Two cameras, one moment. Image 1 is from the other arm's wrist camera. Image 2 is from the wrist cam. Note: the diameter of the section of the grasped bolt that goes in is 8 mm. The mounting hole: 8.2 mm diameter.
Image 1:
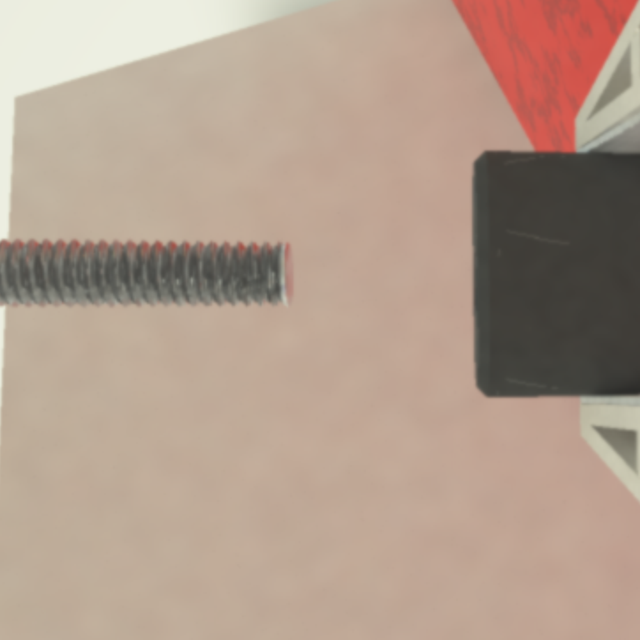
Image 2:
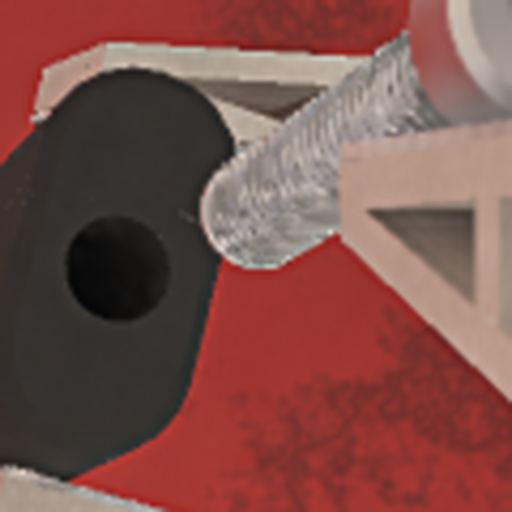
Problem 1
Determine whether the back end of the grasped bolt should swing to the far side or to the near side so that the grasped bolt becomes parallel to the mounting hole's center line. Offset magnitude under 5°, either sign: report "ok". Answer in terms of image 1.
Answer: ok
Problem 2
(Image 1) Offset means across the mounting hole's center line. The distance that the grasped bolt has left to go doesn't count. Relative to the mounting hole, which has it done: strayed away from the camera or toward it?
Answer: toward
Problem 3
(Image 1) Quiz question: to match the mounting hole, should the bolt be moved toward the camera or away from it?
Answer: Away from it
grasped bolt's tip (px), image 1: (290, 274)
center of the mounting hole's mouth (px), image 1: (474, 283)
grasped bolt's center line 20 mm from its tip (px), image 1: (114, 273)
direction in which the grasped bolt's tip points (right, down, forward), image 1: [0.99, -0.01, 0.15]
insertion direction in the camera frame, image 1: [0.99, -0.01, 0.14]
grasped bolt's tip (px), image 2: (253, 214)
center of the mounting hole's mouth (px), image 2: (117, 269)
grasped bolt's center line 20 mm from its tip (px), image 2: (350, 150)
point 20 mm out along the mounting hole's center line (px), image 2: (189, 216)
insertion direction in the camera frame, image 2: [-0.33, 0.17, 0.93]
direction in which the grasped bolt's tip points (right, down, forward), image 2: [-0.34, 0.17, 0.93]
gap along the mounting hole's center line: 22.2 mm
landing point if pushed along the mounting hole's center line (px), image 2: (167, 272)
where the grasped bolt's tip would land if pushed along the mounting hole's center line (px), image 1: (476, 274)
